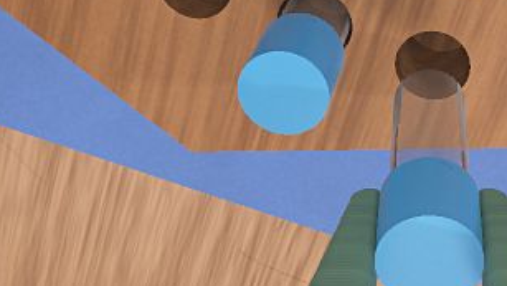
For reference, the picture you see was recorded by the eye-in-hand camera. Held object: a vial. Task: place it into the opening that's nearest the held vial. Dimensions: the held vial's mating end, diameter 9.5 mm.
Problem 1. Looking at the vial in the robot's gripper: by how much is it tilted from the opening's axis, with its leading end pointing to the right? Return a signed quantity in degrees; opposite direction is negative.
-4.7
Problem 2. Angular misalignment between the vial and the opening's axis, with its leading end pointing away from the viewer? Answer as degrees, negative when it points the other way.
+1.4
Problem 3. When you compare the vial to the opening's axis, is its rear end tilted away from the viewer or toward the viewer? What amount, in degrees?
1.4 degrees toward
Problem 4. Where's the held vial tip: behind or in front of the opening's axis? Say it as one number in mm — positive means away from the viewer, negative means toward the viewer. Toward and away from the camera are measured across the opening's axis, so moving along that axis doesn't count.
+1
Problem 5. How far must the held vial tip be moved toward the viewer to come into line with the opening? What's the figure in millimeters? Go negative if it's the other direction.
+1
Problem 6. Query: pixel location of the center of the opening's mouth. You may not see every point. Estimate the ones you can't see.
(432, 65)
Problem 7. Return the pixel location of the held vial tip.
(429, 98)
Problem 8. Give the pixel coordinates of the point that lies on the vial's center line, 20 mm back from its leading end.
(429, 173)
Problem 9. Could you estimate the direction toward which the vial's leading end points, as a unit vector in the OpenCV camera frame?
[0.00, -0.46, 0.89]
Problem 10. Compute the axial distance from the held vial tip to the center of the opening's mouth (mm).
8
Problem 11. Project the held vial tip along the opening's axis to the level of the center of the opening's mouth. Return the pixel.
(434, 72)
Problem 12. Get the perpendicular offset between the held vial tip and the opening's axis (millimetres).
1
